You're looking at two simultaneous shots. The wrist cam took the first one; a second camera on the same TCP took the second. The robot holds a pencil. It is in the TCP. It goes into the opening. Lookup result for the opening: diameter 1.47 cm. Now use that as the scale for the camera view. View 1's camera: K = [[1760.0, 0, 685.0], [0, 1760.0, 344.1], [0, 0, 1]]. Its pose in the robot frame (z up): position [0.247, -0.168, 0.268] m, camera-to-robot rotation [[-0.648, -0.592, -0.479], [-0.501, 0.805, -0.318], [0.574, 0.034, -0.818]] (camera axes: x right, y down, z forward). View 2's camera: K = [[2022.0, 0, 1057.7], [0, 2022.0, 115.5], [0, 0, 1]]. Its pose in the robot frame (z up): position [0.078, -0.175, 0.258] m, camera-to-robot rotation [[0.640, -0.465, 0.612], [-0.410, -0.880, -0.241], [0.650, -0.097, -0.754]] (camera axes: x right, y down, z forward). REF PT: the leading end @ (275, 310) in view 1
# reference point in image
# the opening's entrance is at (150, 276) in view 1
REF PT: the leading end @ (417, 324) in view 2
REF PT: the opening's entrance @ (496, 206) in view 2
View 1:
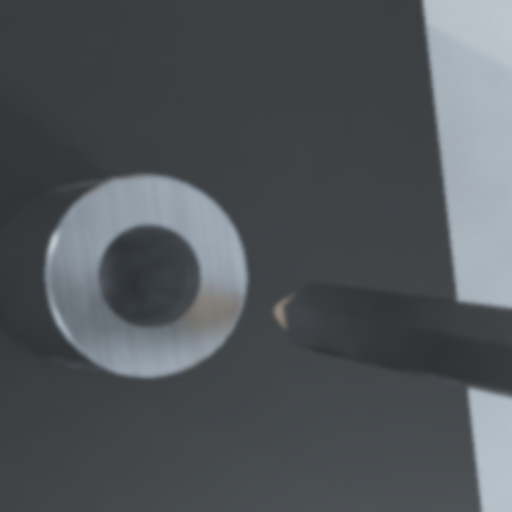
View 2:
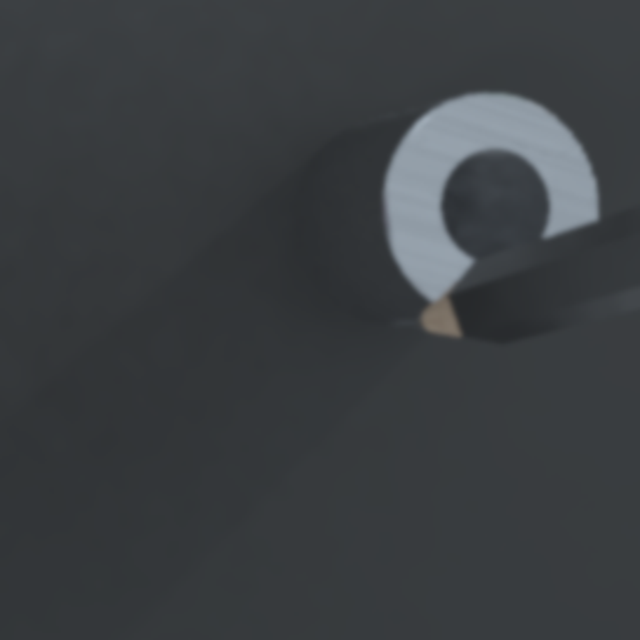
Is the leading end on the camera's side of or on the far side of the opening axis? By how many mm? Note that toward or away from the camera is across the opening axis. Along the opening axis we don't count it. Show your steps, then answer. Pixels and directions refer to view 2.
View 2: leading end at (417, 324), opening at (496, 206)
View 1: leading end at (275, 310), opening at (150, 276)
Let g be the gap along the axis, d the offset away from view 2's camera, and s the offset downward in view 2
s ≈ 13.4 mm
In view 2 it looks -10.9 mm out along the axis: 0.43 g + 0.9 d - 0.05 s = -10.9
In view 1 it looks 17.5 mm out along the axis: 0.31 g - 0.44 d + 0.84 s = 17.5
Solving: g = 2.4 mm, d = -12.5 mm
=> 12.5 mm to the camera's side
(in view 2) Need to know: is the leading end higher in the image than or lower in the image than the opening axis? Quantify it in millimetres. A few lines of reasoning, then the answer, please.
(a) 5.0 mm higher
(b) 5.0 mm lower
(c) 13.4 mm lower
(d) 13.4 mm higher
Leading end at (417, 324), opening at (496, 206)
Gap along the axis ≈ 2.3 mm
Pushed straight in, it lands at (409, 324)
Its miss has a component of 109.1 px down in the image
Scale that way ≈ 8.13 px/mm
Offset = 109.1 / 8.13 = 13.4 mm
=> c
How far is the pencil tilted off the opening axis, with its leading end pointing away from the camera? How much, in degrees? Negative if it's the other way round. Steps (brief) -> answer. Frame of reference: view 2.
Leading end at (417, 324)
50 mm back along its center line: (621, 263)
If it were straight, that would be at (620, 314)
The difference has a component of 6.5 px away from the camera
At about 8.86 px/mm, that's 6.5 / 8.86 = 0.7 mm
Its back end leans asin(0.7 / 50) = 1° that way, so its leading end points towards the camera
=> -1
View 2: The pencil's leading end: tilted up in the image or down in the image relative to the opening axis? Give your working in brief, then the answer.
Leading end at (417, 324)
50 mm back along its center line: (621, 263)
If it were straight, that would be at (620, 314)
The difference has a component of 51.2 px up in the image
At about 9.85 px/mm, that's 51.2 / 9.85 = 5.2 mm
Its back end leans asin(5.2 / 50) = 6° that way, so its leading end points down in the image
=> Down
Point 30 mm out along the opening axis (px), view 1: (227, 276)
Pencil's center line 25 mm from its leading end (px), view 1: (329, 319)
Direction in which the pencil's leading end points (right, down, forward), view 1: [-0.49, -0.07, 0.87]
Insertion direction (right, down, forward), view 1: [-0.57, -0.03, 0.82]
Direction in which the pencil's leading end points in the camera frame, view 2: [-0.65, 0.20, 0.74]
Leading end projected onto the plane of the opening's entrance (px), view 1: (269, 309)
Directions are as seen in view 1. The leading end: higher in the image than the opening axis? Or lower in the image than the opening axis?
Lower
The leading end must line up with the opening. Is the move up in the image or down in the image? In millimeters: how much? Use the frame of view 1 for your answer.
4.4 mm up
